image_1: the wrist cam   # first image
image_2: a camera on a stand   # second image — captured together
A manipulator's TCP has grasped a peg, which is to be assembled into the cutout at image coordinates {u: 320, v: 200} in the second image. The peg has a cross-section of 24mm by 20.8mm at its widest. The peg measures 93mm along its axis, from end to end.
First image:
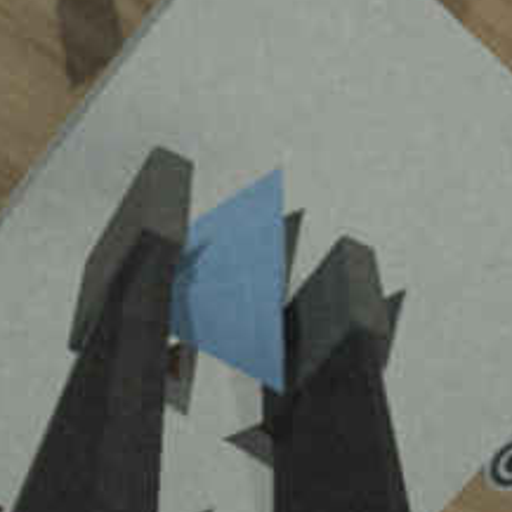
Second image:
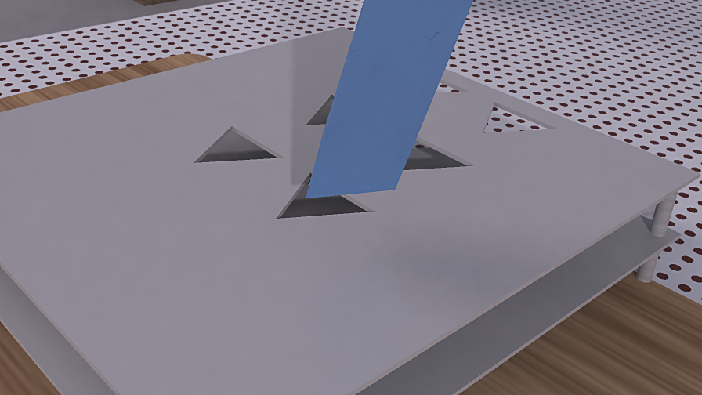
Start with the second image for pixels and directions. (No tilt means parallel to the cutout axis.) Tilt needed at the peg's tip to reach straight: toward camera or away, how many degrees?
Toward, 12.7°
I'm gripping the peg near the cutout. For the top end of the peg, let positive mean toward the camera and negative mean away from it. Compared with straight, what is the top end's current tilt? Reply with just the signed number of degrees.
12.7
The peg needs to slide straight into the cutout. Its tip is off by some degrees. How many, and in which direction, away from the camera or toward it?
12.7 degrees, away from the camera.
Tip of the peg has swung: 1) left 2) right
1
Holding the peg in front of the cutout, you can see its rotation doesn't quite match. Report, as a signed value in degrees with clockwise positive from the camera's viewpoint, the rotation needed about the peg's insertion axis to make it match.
+11.3 degrees
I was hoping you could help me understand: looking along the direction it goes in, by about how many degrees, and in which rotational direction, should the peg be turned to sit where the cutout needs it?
11.3° clockwise
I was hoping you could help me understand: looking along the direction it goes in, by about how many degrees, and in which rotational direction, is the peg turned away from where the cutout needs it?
11.3° counterclockwise
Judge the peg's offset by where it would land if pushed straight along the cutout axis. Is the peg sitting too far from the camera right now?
No
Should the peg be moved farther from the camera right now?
Yes
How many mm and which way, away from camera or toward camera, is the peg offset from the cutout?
17 mm toward the camera.
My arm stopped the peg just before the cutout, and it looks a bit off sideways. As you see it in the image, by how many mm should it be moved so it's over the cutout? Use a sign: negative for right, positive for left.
+5 mm
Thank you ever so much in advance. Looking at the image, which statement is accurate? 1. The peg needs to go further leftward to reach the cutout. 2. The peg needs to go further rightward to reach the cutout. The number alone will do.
1
